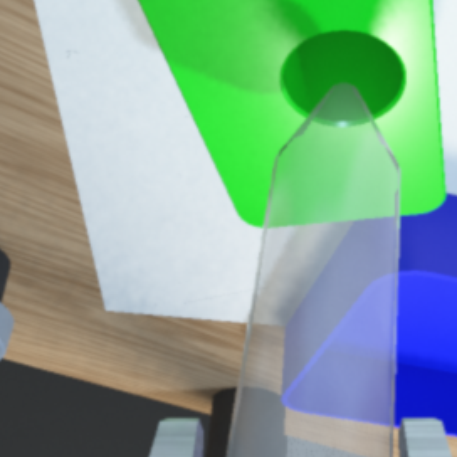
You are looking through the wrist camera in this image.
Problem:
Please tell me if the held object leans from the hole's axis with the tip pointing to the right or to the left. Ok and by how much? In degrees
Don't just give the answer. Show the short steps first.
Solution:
Tip at [344, 94]
50 mm back along its center line: [321, 330]
If it were straight, that would be at [343, 331]
The difference has a component of 21.5 px to the left
At about 6.75 px/mm, that's 21.5 / 6.75 = 3.2 mm
Its back end leans asin(3.2 / 50) = 4° that way, so its tip points to the right
Answer: 4° right
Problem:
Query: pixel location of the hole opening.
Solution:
[342, 81]
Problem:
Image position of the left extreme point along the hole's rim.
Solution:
[283, 82]
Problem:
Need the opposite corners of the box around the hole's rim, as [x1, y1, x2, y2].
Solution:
[283, 33, 403, 124]
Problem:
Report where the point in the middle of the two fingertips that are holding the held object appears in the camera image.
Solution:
[300, 424]
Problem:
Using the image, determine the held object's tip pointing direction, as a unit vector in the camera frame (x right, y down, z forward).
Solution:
[0.10, -0.83, 0.55]
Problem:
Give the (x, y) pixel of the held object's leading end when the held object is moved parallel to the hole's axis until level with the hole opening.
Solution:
[344, 82]
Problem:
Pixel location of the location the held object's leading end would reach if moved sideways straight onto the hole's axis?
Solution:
[342, 93]
